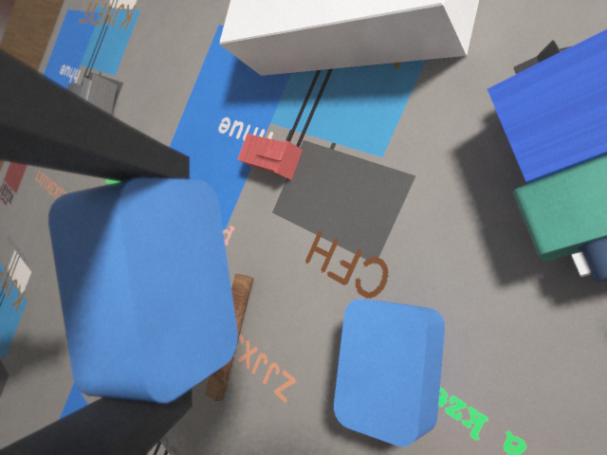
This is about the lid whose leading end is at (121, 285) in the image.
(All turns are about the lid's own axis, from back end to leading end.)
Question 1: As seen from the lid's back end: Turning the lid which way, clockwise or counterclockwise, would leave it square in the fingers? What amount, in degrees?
6 degrees clockwise
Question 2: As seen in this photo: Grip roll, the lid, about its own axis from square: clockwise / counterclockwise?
counterclockwise
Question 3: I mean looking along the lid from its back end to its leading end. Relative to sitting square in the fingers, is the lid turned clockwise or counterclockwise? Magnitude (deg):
6 degrees counterclockwise
